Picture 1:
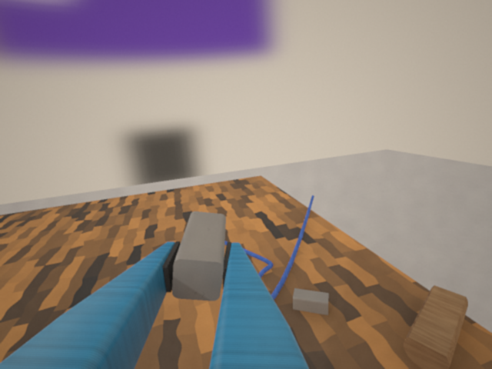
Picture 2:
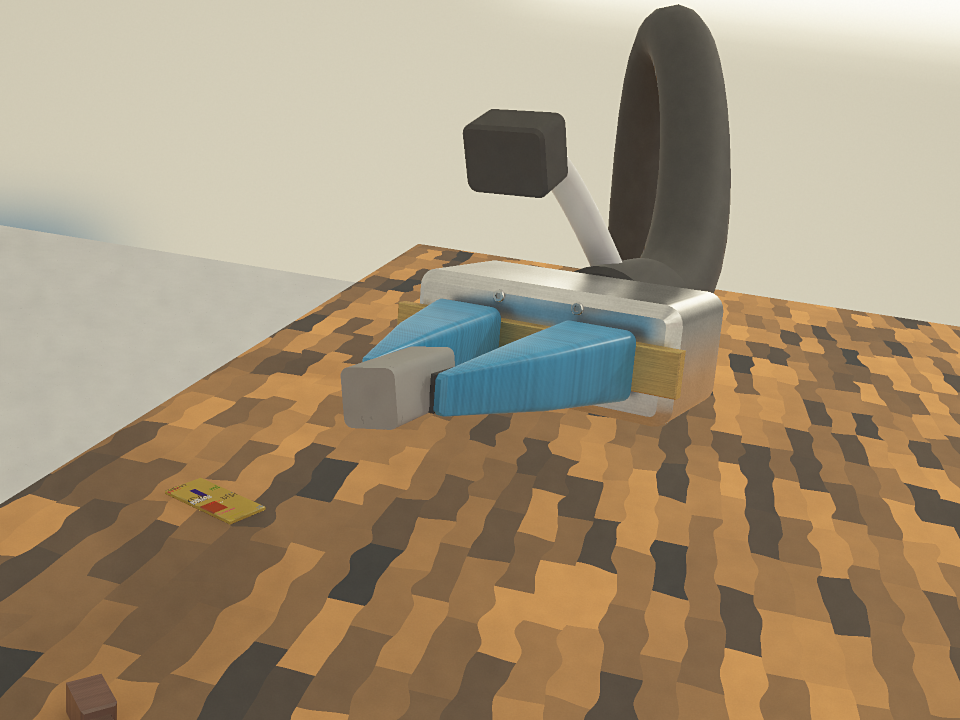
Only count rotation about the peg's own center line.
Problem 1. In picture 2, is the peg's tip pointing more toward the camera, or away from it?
toward

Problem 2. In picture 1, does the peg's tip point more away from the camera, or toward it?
away

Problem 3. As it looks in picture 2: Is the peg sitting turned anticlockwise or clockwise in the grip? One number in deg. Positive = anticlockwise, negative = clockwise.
9

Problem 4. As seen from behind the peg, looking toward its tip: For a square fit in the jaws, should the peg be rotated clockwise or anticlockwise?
anticlockwise
